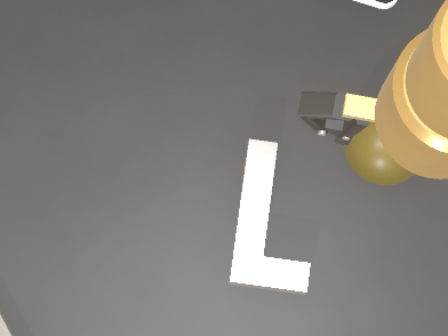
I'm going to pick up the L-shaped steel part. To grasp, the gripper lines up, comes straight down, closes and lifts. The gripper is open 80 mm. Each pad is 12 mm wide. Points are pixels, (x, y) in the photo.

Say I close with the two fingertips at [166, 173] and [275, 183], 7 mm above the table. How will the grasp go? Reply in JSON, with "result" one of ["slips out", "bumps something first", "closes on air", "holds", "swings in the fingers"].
{"result": "swings in the fingers"}
